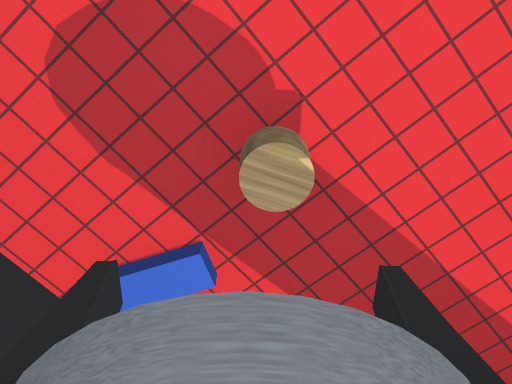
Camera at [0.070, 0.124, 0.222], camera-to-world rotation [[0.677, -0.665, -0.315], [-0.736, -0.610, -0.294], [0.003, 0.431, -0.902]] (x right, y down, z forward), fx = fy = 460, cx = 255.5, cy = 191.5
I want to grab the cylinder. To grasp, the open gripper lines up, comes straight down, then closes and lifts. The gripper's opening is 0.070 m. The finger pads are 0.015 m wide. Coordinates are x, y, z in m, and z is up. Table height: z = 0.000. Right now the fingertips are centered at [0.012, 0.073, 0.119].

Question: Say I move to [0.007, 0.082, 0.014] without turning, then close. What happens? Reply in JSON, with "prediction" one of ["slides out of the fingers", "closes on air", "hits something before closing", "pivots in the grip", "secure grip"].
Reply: {"prediction": "hits something before closing"}

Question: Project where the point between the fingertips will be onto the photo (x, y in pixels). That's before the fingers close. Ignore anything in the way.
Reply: [229, 144]

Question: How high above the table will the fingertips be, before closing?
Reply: 0.014 m
